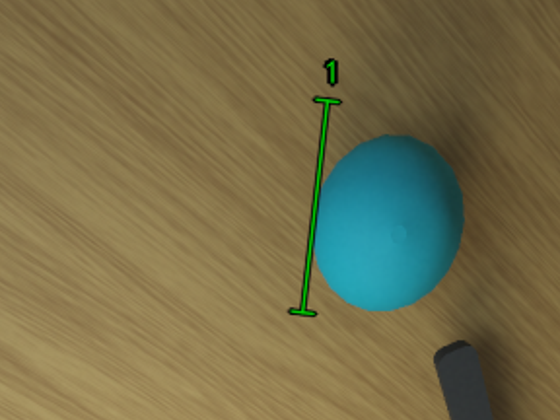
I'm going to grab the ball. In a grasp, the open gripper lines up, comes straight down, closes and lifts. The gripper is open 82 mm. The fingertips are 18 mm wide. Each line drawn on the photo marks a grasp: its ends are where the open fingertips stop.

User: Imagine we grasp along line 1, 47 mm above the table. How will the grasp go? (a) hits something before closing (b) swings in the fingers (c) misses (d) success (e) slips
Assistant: e
